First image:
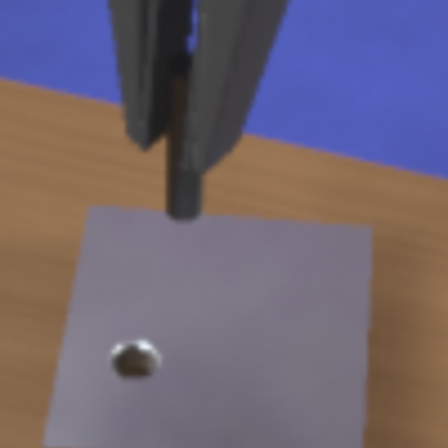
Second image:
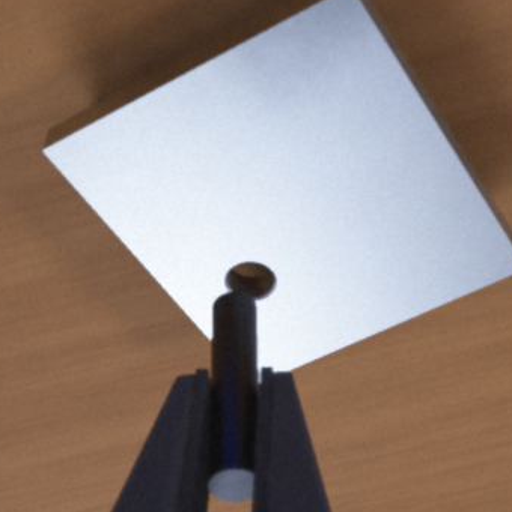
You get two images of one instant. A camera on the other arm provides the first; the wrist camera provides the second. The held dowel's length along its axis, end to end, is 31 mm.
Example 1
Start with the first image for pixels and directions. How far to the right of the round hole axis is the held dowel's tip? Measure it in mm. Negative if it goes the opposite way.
8

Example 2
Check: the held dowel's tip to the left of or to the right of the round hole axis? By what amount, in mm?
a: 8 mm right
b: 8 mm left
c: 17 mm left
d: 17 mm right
a

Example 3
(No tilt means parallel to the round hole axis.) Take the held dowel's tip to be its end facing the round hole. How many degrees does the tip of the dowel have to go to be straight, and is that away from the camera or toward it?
3°, toward the camera

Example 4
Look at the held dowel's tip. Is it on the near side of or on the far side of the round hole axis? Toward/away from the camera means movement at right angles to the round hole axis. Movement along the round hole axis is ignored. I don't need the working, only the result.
Far side

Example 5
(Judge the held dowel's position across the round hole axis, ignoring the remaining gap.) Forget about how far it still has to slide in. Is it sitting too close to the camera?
No

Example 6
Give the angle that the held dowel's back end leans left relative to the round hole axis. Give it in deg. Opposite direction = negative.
-1
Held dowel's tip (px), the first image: (183, 208)
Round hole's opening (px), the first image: (134, 360)
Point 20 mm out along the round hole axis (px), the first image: (132, 276)
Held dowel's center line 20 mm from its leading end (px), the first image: (187, 117)
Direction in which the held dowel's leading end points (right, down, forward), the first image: [-0.02, 0.61, 0.79]
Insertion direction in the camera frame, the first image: [-0.01, 0.65, 0.76]
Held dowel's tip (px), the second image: (234, 307)
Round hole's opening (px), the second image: (250, 281)
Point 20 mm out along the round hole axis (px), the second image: (246, 370)
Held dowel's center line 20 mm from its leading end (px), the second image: (234, 418)
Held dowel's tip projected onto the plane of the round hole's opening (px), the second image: (240, 206)
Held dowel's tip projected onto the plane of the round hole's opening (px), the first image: (182, 306)

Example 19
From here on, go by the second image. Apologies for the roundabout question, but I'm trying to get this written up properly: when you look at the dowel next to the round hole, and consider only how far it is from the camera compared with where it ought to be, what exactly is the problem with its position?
It's too close to the camera

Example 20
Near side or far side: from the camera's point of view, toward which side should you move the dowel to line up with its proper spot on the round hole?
Far side
